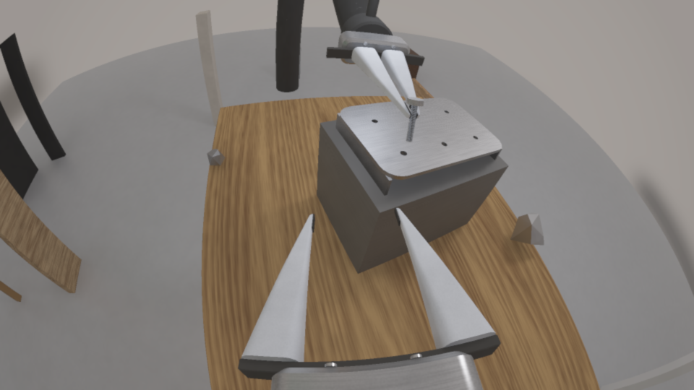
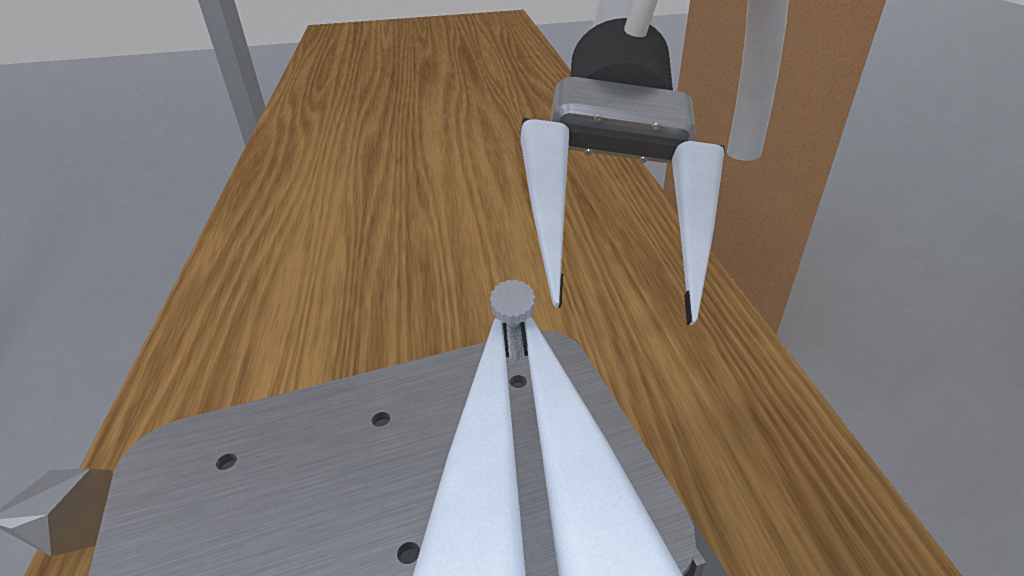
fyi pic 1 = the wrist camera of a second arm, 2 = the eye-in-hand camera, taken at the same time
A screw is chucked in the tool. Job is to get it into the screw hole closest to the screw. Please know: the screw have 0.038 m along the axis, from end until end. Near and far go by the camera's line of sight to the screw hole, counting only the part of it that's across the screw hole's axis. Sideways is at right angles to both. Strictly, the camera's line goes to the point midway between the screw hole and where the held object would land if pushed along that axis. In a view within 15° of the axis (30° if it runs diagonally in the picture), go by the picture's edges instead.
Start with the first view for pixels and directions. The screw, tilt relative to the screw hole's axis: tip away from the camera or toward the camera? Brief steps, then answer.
If it were straight, the screw would be seen about 56° from end-on
It's seen about 71° from end-on
Its upper end leans 71 - 56 = 15° away from the camera, so its tip points toward the camera
Final answer: Toward
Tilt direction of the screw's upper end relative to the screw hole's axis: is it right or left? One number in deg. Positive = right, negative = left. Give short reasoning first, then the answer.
Tip at [409, 141]
30 mm back along its center line: [414, 108]
If it were straight, that would be at [418, 112]
The difference has a component of 5.4 px left
At about 1.22 px/mm, that's 5.4 / 1.22 = 4.4 mm
Its upper end leans asin(4.4 / 30) = 8° that way, so its tip points right
Final answer: -8
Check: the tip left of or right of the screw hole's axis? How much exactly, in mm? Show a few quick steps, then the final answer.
Tip at [409, 141], screw hole at [403, 153]
Gap along the axis ≈ 14.2 mm
Pushed straight in, it lands at [404, 153]
Its miss has a component of 1.2 px right
Scale that way ≈ 1.1 px/mm
Offset = 1.2 / 1.1 = 1.1 mm
Final answer: Right, 1.1 mm
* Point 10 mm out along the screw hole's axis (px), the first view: [406, 144]
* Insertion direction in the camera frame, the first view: [-0.12, 0.64, 0.76]
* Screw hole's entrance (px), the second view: [518, 381]
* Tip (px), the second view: [513, 355]
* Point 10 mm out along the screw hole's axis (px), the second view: [517, 363]
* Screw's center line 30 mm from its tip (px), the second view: [512, 311]
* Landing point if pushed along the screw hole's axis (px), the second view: [515, 382]
